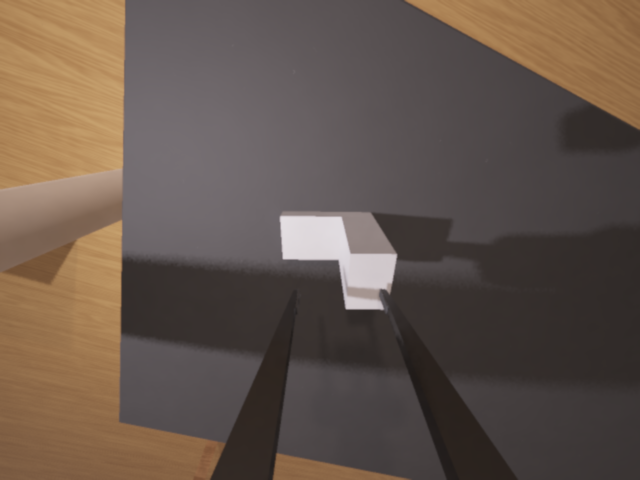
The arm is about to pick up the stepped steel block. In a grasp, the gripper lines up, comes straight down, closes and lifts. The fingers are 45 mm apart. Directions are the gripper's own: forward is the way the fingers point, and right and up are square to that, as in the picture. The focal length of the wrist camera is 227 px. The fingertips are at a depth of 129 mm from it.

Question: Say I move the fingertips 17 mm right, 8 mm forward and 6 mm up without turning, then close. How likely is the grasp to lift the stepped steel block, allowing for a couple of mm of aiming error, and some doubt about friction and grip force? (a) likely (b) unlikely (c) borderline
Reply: a
